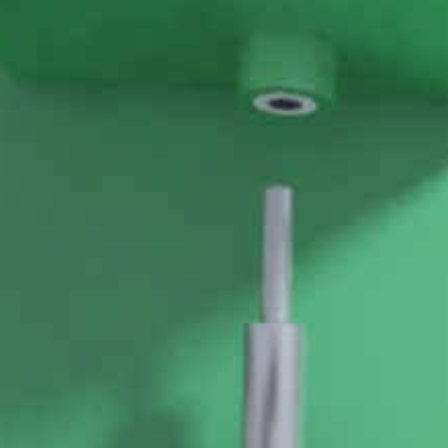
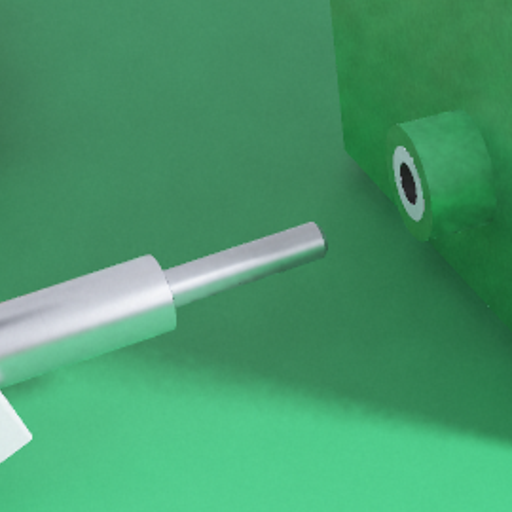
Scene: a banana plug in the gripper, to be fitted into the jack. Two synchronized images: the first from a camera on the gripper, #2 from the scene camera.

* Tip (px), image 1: [278, 186]
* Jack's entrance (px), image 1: [285, 104]
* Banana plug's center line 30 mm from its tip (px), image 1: [272, 421]
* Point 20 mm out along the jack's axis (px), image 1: [273, 258]
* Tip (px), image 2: [322, 238]
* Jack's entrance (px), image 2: [408, 183]
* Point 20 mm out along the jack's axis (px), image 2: [226, 230]
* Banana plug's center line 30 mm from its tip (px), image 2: [48, 329]
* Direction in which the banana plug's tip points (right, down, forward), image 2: [0.88, -0.30, 0.37]
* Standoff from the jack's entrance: 0.99 cm
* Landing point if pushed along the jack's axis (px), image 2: [410, 214]
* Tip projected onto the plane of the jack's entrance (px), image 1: [283, 113]
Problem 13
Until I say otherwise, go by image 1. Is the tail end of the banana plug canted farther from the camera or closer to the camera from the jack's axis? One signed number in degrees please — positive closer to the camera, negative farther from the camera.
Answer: -2
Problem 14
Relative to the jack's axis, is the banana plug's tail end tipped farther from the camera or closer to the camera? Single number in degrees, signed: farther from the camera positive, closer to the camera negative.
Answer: 2
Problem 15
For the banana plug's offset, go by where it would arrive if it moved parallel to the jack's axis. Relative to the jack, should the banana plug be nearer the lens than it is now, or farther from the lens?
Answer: Nearer
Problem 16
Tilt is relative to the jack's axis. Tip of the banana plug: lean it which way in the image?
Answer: Right
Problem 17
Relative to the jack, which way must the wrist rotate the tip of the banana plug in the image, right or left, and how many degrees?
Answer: Right, 3 degrees
